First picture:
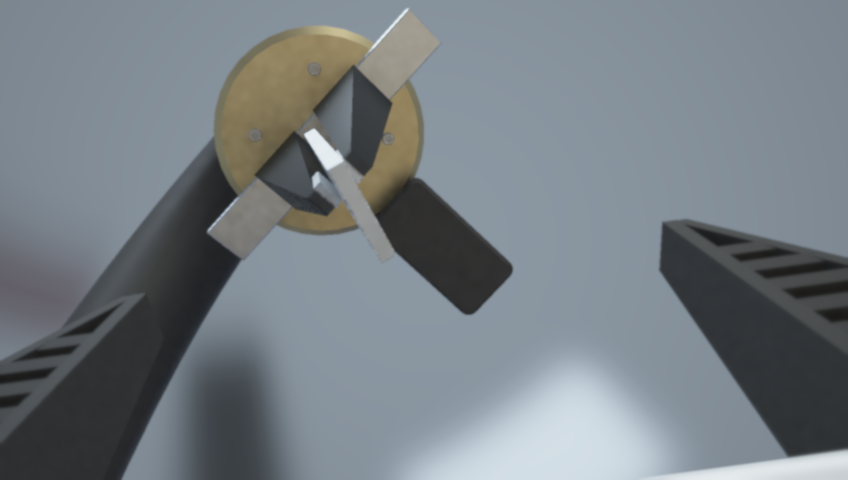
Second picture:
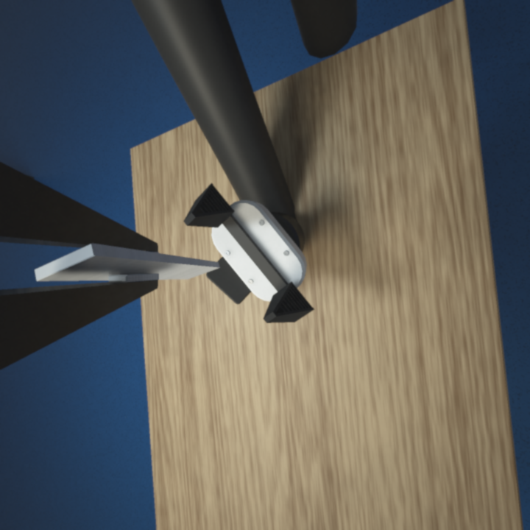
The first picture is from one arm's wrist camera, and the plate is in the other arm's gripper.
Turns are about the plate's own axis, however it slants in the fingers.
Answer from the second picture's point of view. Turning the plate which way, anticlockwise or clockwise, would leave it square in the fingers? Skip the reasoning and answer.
Clockwise
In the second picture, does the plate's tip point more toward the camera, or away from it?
Away
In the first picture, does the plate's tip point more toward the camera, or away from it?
Toward
